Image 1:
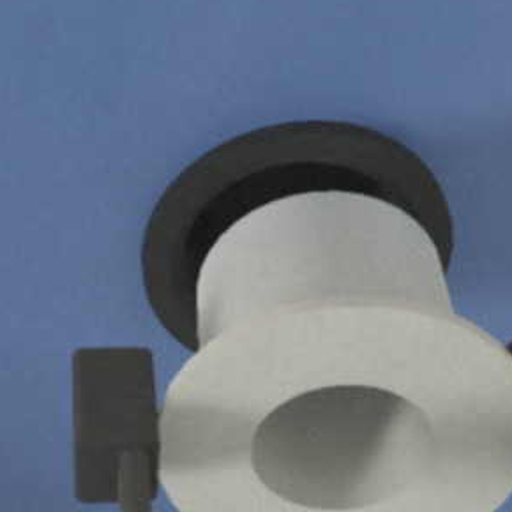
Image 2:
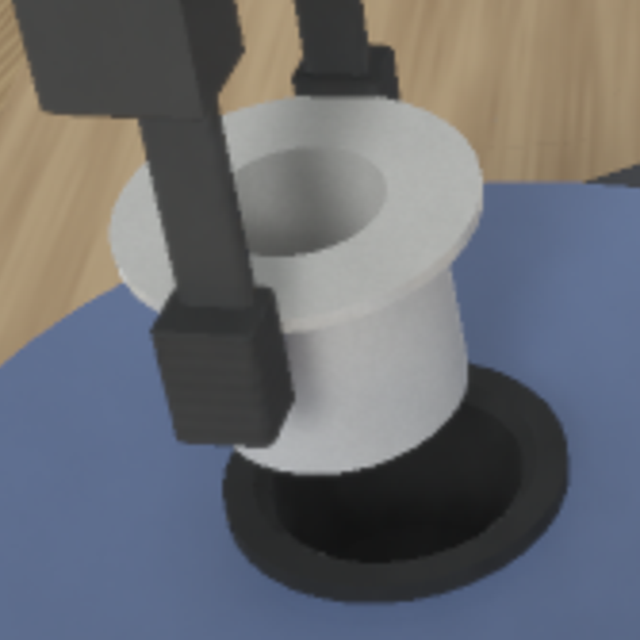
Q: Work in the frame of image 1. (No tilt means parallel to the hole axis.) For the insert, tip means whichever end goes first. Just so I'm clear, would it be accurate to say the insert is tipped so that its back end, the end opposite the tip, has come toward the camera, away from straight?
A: Yes

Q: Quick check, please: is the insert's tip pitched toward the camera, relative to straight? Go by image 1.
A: No

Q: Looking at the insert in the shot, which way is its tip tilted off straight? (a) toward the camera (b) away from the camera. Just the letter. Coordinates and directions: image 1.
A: b

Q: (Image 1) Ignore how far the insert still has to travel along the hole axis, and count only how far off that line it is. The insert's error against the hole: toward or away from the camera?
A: Toward

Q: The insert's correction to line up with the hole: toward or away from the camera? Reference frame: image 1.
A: Away

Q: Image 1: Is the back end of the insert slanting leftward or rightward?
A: It slants leftward.

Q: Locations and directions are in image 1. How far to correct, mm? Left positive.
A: 2 mm
